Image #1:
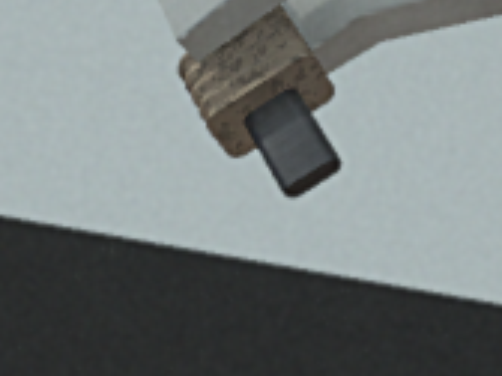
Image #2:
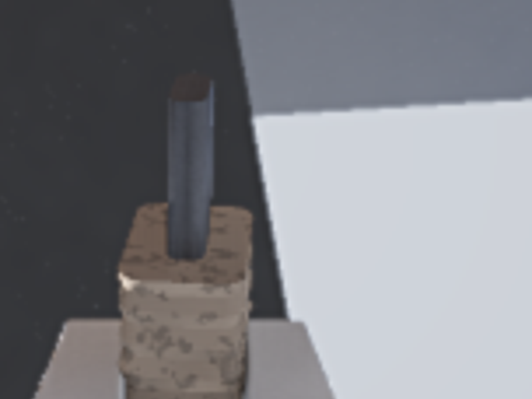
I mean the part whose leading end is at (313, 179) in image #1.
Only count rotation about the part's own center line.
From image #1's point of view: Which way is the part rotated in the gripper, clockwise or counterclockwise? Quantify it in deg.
clockwise, 5°
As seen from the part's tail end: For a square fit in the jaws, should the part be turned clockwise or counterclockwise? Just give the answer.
clockwise
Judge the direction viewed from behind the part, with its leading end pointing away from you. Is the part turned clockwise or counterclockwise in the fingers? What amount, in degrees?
counterclockwise, 5°
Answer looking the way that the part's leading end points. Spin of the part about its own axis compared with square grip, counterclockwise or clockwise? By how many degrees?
counterclockwise, 5°
